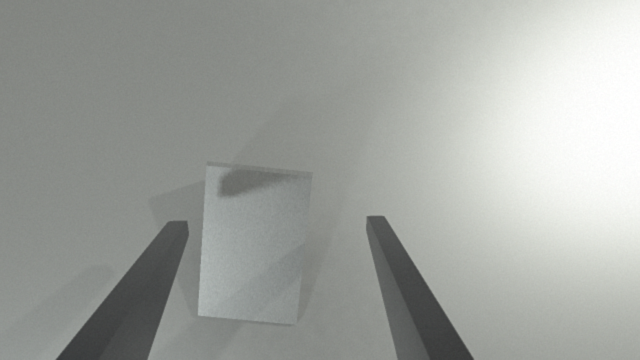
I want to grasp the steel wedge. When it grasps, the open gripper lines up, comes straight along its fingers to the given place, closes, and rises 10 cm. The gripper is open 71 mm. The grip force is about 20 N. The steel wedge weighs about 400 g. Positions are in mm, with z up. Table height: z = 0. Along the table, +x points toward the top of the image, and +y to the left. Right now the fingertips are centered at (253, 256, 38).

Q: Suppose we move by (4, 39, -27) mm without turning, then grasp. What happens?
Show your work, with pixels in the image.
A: Open fingertips: (117, 222) and (273, 219)
Their height above the table: 12 mm
Way in: a finger hits the steel wedge at (285, 236).
Answer: A finger hits the steel wedge on the way in.

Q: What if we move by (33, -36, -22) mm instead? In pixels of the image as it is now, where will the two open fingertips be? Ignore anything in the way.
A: (282, 160) and (431, 157)
